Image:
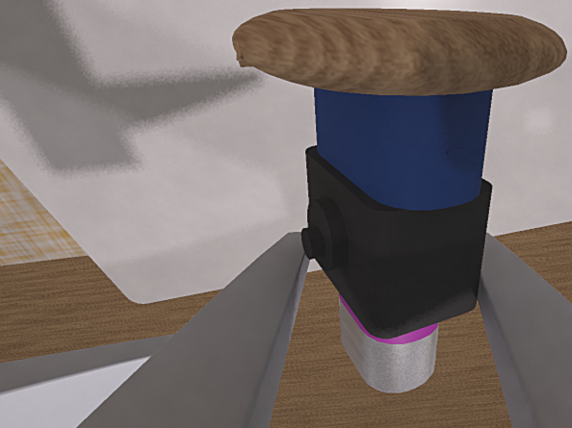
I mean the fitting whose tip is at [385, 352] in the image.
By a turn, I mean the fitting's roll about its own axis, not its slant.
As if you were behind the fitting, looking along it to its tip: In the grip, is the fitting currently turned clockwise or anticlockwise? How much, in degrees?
28 deg anticlockwise

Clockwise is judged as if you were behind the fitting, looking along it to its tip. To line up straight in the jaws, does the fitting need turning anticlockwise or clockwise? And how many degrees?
28 deg clockwise

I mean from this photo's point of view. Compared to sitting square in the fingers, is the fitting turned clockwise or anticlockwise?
Anticlockwise

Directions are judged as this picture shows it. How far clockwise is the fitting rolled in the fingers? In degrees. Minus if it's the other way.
-28
